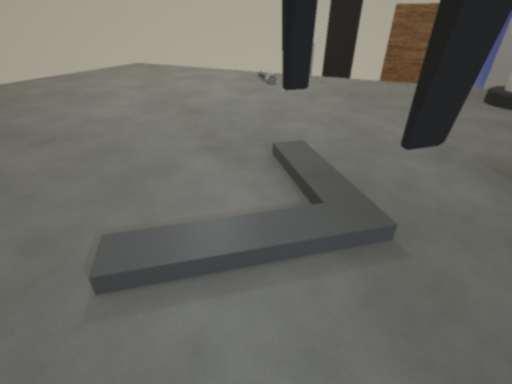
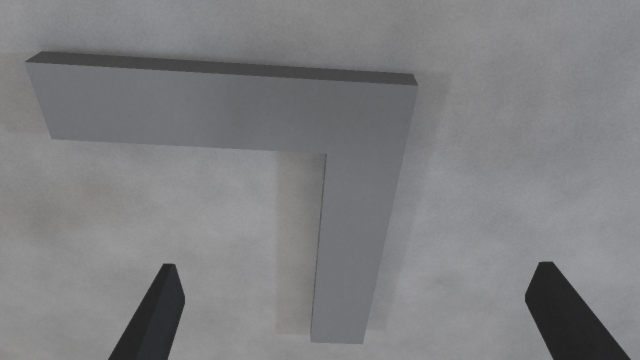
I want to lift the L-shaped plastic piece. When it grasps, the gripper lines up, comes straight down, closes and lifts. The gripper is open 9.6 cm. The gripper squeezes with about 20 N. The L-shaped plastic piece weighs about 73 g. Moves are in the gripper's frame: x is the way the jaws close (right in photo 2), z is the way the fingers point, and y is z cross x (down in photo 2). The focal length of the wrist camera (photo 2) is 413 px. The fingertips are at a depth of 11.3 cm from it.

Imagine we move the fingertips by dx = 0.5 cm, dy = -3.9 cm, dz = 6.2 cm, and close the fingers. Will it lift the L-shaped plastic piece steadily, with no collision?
No.

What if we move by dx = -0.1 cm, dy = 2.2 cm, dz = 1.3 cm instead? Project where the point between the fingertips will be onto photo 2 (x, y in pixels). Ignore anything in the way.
[345, 294]

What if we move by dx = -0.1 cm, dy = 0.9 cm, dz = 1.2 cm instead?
[350, 269]
